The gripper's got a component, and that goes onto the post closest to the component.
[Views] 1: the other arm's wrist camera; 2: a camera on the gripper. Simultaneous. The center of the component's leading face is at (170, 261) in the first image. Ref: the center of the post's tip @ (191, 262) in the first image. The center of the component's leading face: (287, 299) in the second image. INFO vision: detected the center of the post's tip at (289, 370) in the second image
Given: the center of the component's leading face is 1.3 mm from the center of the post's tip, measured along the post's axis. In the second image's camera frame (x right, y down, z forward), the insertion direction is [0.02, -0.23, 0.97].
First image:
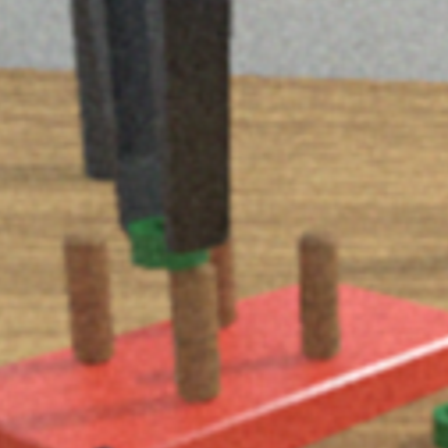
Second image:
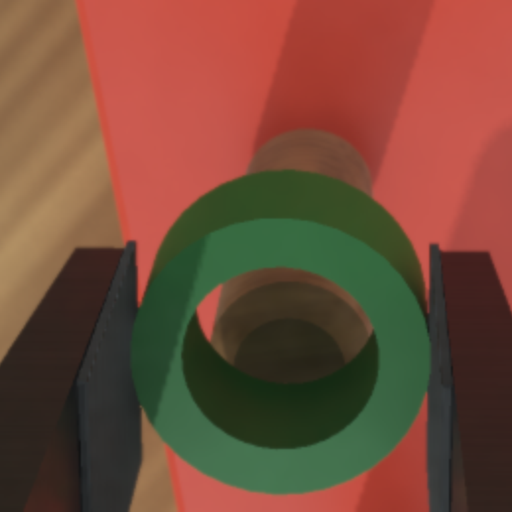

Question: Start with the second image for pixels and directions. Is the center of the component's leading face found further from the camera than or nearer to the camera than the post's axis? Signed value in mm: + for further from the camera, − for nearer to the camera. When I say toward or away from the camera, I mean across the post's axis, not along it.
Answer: -6.1

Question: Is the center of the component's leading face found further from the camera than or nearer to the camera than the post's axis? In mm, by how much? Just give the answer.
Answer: 6.1 mm nearer
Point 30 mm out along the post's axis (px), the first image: (184, 150)
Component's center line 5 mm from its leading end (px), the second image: (283, 329)
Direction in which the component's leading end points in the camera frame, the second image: [0.02, -0.23, 0.97]
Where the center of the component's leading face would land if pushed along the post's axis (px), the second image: (288, 292)
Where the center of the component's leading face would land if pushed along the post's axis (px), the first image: (170, 265)

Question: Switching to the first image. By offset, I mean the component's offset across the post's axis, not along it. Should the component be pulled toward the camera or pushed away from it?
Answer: pushed

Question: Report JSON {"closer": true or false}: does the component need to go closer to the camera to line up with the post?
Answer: {"closer": false}

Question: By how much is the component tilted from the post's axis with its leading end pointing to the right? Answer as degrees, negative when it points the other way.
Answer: 0
